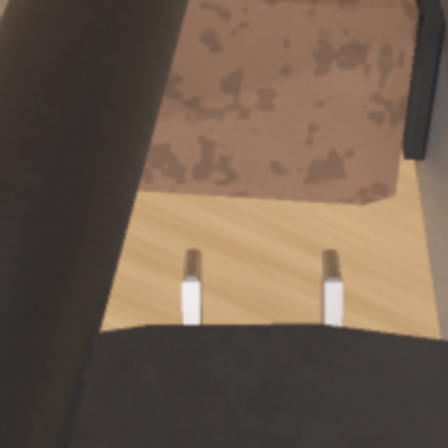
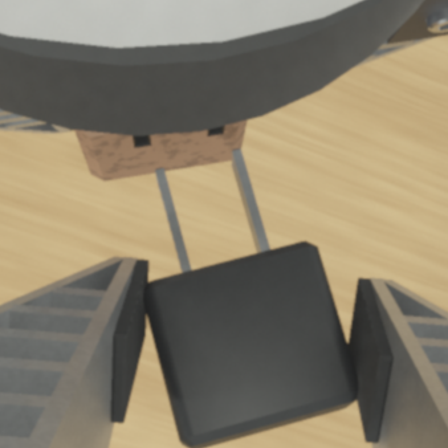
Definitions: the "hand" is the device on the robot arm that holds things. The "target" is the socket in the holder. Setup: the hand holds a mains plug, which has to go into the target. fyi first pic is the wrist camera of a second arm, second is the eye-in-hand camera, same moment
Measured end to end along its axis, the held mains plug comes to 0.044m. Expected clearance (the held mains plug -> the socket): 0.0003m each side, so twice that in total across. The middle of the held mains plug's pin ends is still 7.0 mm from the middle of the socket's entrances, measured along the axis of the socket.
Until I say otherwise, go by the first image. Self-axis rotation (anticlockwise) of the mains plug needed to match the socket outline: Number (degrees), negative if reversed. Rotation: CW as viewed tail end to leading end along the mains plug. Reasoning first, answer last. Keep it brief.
Across its leading end, its midline runs from (184, 262) to (340, 262)
Matched to the socket, that would run from (183, 263) to (340, 261)
So it's rolled about 1° anticlockwise
Answer: -1
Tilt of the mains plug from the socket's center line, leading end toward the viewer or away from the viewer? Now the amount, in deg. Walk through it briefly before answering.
Leading end at (262, 262)
10 mm back along its center line: (261, 361)
If it were straight, that would be at (253, 356)
The difference has a component of 5.2 px toward the viewer
At about 6.35 px/mm, that's 5.2 / 6.35 = 0.8 mm
Its tail end leans asin(0.8 / 10) = 5° that way, so its leading end points away from the viewer
Answer: Away, 5°
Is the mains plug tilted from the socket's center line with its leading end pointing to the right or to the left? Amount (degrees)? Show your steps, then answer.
Leading end at (262, 262)
10 mm back along its center line: (261, 361)
If it were straight, that would be at (253, 356)
The difference has a component of 9.1 px to the right
At about 10.78 px/mm, that's 9.1 / 10.78 = 0.8 mm
Its tail end leans asin(0.8 / 10) = 5° that way, so its leading end points to the left
Answer: Left, 5°
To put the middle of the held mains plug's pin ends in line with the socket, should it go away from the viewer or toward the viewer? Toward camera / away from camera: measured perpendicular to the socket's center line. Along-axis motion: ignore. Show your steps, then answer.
The first image: leading end at (262, 262), socket at (246, 169)
The second image: leading end at (198, 164), socket at (179, 133)
Let g be the gap along the axis, d the offset away from the first image's camera, and s the offset to the right in the first image
s ≈ 2.2 mm
In the first image it looks 8.2 mm out along the axis: 0.89 g - 0.46 d = 8.2
In the second image it looks 5.4 mm out along the axis: 0.95 g + 0.31 d = 5.4
Solving: g = 7.1 mm, d = -4.2 mm
Answer: Away
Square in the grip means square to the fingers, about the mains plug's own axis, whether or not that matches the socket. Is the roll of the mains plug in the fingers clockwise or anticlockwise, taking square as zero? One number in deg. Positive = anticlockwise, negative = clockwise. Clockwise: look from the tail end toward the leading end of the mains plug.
1
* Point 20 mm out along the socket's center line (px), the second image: (200, 248)
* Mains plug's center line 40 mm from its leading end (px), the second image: (264, 401)
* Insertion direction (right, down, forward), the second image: [-0.19, -0.97, 0.13]
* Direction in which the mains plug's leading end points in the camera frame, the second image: [-0.27, -0.94, 0.21]
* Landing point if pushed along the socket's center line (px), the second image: (190, 123)
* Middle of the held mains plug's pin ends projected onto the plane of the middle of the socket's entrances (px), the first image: (268, 193)
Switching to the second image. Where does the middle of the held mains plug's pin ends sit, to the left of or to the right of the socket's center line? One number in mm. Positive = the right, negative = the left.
2.1
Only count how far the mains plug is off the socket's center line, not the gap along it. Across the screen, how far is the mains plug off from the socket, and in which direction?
2.1 mm to the right
